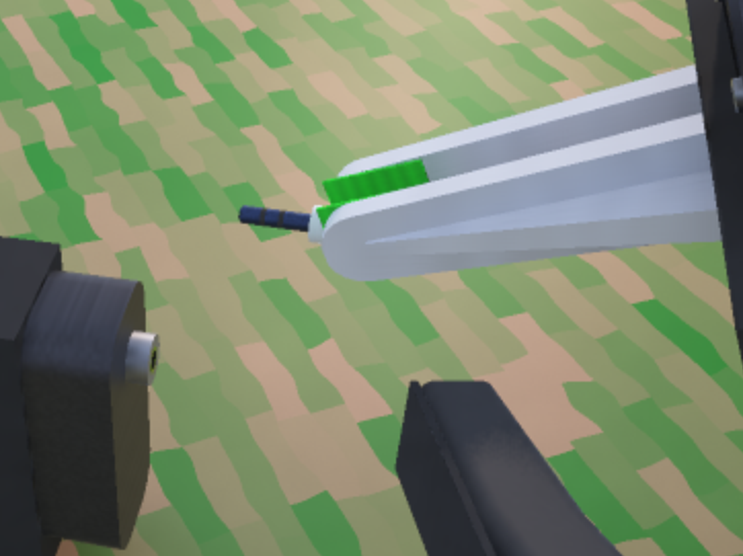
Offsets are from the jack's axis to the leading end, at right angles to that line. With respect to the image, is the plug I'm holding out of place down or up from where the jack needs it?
up
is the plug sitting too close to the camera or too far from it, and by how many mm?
too far from the camera, 9.7 mm
